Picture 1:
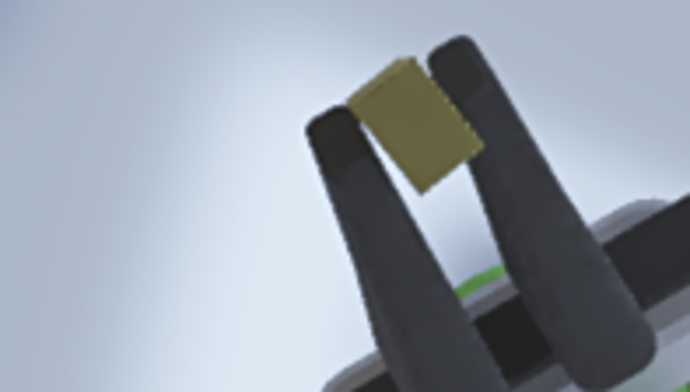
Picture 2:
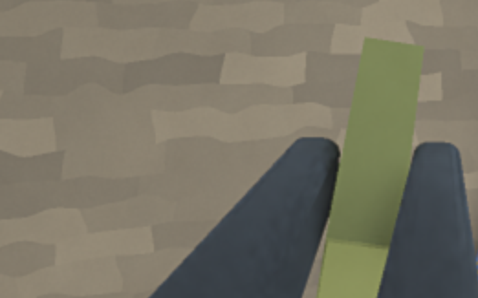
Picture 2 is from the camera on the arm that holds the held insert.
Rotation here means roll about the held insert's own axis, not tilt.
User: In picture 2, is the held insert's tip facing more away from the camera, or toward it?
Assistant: away
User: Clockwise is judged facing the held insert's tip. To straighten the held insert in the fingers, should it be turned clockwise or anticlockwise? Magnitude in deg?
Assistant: clockwise, 9 deg
